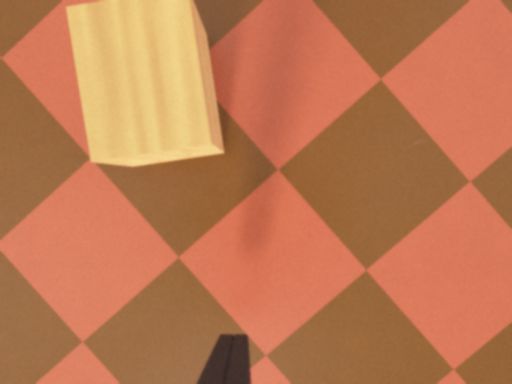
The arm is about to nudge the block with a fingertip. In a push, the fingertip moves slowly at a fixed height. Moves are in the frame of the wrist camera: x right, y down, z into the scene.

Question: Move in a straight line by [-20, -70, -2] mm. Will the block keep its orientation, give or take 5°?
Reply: Yes
